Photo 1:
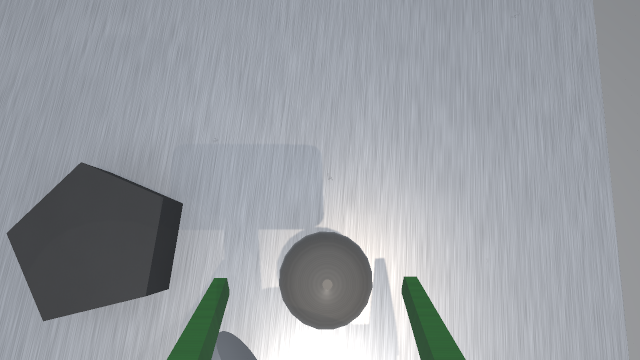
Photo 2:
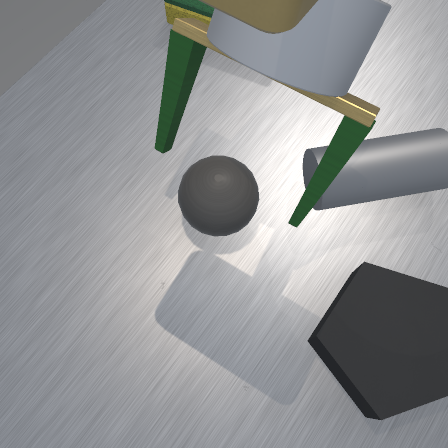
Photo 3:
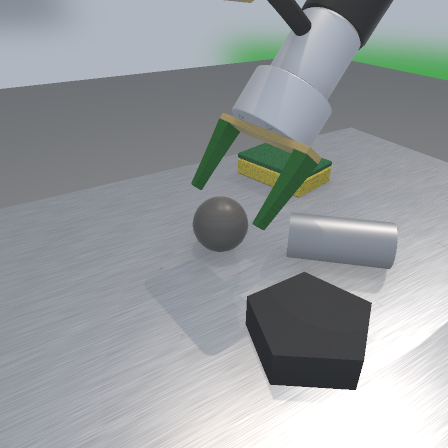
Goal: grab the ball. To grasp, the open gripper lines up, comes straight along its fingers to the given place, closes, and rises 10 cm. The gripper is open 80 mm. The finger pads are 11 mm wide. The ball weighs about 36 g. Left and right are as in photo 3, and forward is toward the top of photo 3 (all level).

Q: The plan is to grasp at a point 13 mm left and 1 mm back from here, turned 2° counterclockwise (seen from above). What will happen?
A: It slips out of the fingers as they lift.
